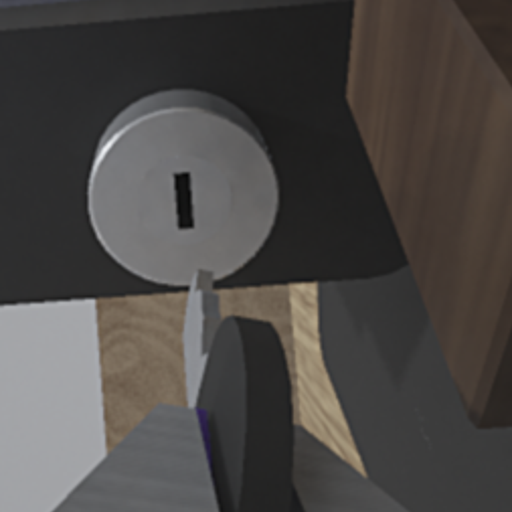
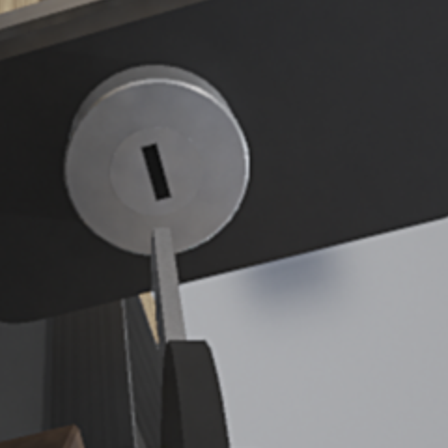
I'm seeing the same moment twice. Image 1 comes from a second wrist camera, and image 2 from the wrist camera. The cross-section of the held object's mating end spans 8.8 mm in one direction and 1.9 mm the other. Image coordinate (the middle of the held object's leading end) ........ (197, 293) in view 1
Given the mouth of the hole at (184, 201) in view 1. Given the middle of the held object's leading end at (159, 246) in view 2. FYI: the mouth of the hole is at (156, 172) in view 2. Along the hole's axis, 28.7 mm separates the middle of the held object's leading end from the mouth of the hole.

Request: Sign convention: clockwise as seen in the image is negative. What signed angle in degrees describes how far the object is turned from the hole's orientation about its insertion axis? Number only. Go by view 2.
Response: -16
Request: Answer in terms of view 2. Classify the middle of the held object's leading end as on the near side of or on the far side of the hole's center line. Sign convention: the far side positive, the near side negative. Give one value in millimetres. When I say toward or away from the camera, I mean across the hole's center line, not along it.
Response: -0.2
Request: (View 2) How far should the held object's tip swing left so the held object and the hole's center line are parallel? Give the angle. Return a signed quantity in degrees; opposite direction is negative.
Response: -1
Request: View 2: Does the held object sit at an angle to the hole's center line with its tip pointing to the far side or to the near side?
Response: Near side
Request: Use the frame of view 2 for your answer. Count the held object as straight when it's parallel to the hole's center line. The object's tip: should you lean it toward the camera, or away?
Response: away
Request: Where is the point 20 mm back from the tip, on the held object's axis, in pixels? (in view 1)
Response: (207, 372)
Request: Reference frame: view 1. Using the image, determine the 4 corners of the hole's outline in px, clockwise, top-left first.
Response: (173, 173), (190, 171), (194, 228), (177, 229)
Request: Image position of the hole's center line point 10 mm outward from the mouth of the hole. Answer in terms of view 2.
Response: (159, 194)
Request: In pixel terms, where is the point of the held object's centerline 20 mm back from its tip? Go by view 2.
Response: (171, 351)
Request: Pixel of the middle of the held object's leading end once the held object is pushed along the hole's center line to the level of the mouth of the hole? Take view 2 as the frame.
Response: (151, 171)
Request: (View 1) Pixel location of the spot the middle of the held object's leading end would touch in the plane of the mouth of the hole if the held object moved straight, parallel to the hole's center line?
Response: (188, 202)
